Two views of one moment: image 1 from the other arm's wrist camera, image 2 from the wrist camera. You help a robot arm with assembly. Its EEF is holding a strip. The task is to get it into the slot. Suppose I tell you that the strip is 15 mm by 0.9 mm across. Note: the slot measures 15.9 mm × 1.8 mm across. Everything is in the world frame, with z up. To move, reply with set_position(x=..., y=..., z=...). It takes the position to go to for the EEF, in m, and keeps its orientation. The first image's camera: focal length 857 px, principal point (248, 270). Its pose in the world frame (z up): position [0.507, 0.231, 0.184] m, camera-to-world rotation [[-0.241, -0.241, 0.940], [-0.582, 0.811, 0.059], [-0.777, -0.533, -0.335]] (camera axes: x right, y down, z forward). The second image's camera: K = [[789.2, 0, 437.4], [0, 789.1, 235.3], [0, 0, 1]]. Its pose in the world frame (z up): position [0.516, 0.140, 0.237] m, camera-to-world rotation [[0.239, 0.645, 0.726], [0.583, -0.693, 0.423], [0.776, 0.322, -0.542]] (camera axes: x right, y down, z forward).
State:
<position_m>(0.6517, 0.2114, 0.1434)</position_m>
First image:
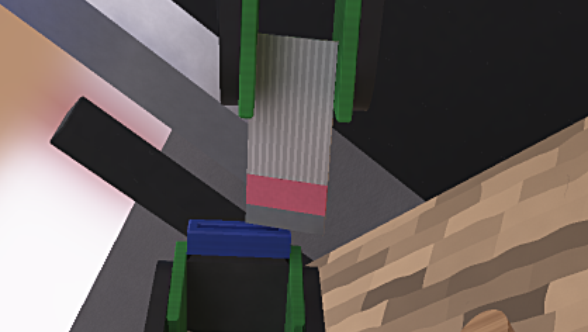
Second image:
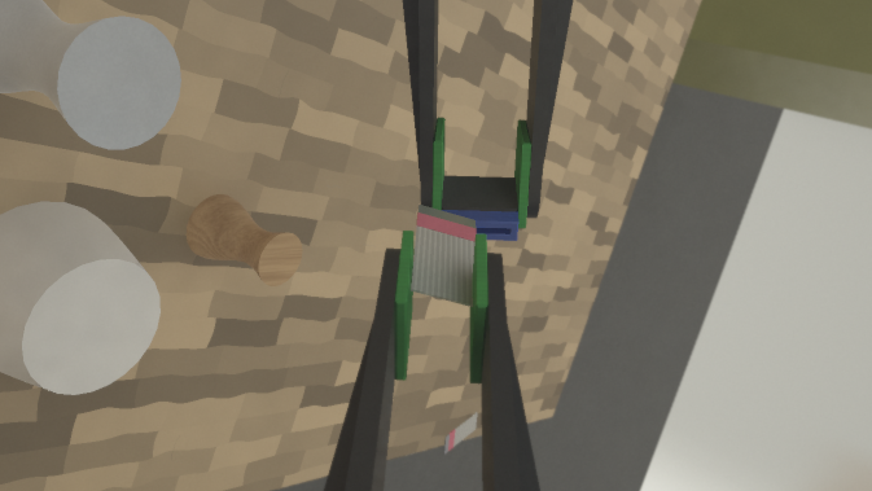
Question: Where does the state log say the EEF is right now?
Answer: (0.6517, 0.2114, 0.1434)
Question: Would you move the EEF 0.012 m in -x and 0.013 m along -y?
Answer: set_position(x=0.6397, y=0.1984, z=0.1434)
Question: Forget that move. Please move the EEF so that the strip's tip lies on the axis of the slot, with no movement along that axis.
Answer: set_position(x=0.6609, y=0.2136, z=0.1497)
